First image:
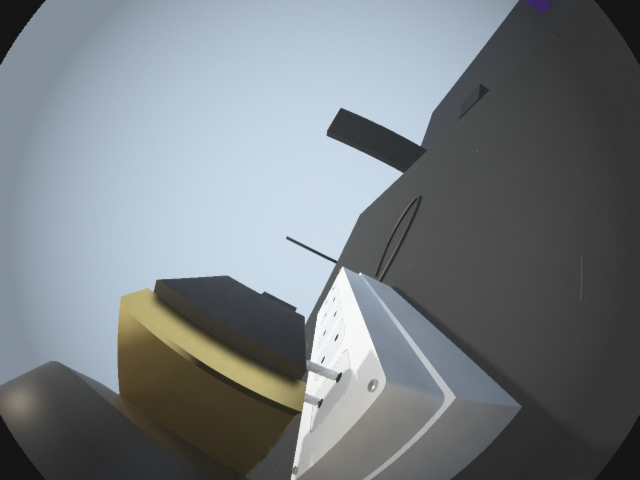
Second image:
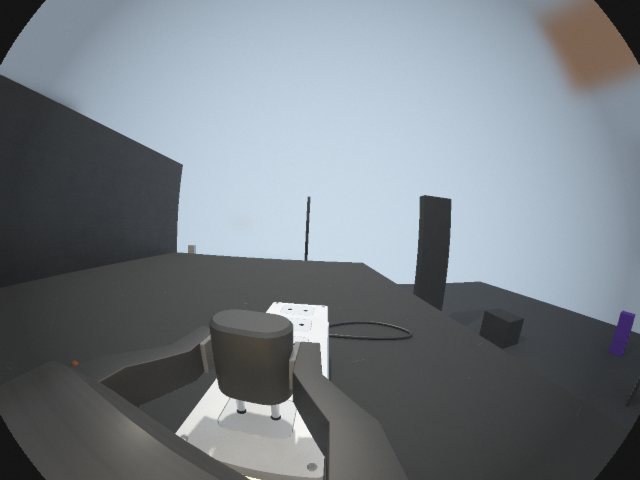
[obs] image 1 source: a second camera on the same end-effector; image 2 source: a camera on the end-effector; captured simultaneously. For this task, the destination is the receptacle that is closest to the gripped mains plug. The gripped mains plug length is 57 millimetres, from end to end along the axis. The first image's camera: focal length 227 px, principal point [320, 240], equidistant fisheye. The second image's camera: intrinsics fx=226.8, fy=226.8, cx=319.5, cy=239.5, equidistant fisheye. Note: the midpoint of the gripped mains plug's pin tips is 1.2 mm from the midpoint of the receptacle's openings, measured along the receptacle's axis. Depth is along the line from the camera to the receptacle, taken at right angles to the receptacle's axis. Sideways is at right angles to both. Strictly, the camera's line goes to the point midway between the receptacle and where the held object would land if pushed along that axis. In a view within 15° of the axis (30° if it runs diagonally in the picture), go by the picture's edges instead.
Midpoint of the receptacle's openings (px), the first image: [329, 391]
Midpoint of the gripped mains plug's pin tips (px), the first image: [327, 390]
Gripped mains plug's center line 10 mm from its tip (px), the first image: [307, 382]
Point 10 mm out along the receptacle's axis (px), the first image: [309, 383]
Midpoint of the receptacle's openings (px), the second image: [258, 414]
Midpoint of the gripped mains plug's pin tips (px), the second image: [258, 412]
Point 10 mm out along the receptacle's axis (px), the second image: [256, 401]
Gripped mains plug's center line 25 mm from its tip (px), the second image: [254, 378]
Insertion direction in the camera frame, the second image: [-0.05, 1.00, 0.04]
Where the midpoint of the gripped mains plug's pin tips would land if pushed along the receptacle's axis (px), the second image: [258, 414]
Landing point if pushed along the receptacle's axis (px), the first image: [329, 391]
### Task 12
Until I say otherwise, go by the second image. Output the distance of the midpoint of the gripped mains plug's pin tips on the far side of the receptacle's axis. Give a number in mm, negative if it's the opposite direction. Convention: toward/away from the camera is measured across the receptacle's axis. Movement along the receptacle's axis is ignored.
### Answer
0
